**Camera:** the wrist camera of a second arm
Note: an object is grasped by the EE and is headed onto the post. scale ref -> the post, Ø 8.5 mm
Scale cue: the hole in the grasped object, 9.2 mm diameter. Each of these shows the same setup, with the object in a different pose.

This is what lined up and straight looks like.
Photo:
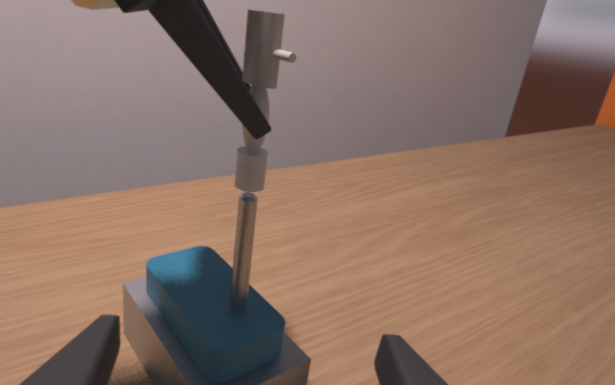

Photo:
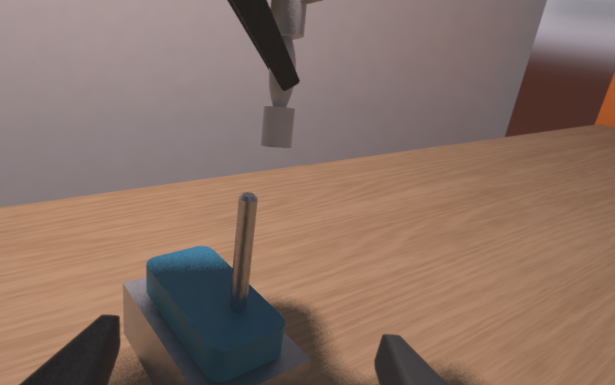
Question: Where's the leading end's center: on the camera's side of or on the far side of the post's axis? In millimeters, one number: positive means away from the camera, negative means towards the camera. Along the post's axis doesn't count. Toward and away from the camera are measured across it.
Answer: -0.3
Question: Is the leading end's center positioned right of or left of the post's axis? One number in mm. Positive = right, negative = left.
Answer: 9.6
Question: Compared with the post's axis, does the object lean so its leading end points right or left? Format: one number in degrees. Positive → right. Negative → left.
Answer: 1
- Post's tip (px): [248, 194]
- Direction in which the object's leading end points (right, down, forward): [-0.08, 0.99, 0.13]

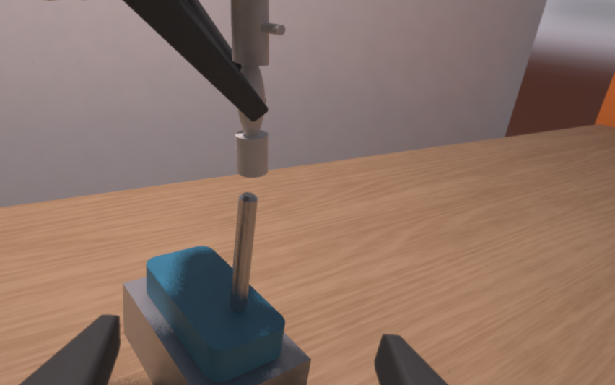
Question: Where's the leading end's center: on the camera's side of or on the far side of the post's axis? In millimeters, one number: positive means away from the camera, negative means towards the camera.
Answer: -6.5
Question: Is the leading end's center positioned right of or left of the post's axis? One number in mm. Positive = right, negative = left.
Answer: 0.7
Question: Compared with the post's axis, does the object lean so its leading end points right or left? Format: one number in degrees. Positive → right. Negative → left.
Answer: 6
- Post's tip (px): [248, 194]
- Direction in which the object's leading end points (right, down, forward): [0.00, 0.91, 0.42]

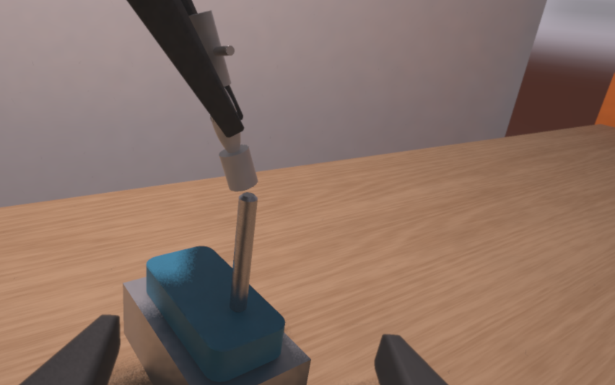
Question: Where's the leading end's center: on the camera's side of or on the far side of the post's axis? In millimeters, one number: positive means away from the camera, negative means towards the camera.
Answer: 0.0
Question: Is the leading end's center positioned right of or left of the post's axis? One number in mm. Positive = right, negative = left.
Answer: -2.6
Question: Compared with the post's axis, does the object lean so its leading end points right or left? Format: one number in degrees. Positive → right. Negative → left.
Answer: 19
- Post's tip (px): [248, 194]
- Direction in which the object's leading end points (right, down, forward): [0.23, 0.89, 0.39]

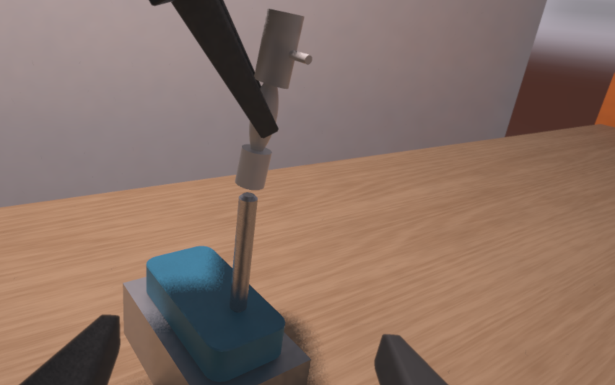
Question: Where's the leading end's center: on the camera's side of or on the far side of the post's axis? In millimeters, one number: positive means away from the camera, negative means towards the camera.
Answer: 0.0
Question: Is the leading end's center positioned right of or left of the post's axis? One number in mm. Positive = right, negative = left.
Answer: 0.0
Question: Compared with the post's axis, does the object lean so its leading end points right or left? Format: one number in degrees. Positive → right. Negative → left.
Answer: -6
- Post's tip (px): [248, 194]
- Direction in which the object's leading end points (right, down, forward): [-0.21, 0.92, 0.34]

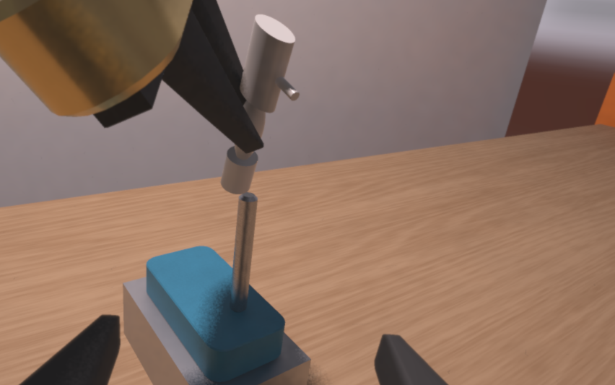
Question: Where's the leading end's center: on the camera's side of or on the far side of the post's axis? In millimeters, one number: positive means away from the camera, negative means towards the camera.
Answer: -0.5
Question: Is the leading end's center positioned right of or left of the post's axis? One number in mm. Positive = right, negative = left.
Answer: -6.2
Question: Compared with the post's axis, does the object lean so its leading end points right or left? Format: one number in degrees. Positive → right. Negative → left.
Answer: -7
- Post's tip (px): [248, 194]
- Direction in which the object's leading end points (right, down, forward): [-0.23, 0.72, 0.66]

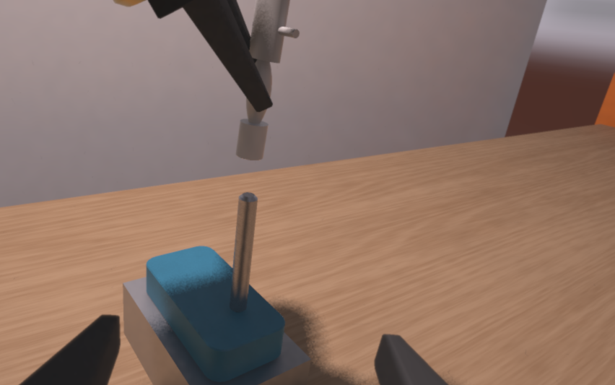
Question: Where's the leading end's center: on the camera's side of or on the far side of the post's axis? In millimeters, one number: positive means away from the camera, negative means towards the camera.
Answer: 19.7
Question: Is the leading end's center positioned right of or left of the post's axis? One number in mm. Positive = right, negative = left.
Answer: -1.3
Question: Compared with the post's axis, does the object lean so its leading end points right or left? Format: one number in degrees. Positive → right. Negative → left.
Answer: -3
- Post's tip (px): [248, 194]
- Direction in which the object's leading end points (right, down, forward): [-0.16, 0.93, 0.34]

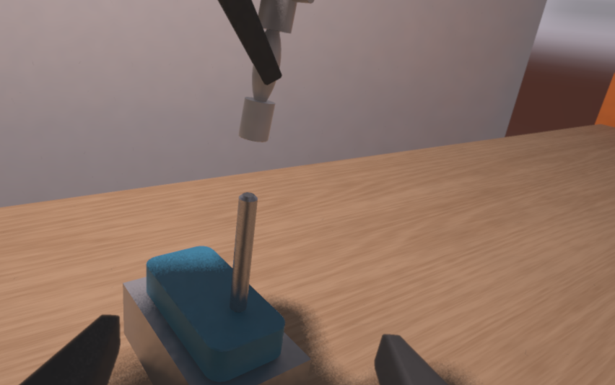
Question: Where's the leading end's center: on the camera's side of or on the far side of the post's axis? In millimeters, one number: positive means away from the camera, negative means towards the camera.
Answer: 5.0
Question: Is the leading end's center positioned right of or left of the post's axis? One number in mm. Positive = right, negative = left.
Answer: -0.4
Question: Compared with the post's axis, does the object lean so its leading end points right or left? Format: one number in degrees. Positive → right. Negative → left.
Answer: -5
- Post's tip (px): [248, 194]
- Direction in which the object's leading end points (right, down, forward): [-0.19, 0.94, 0.30]
